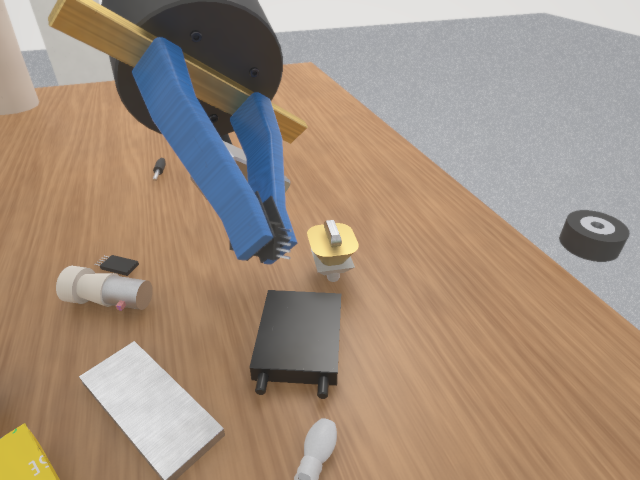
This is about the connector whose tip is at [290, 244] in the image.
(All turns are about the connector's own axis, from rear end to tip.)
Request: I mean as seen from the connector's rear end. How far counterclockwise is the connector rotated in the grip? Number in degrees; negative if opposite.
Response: -16.0

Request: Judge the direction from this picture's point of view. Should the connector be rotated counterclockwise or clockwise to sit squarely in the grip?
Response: Clockwise

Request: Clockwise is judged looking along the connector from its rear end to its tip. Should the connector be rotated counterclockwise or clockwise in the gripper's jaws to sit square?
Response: Counterclockwise

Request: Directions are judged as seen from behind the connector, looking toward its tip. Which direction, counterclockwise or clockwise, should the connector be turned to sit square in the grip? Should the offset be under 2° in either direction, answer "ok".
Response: Counterclockwise
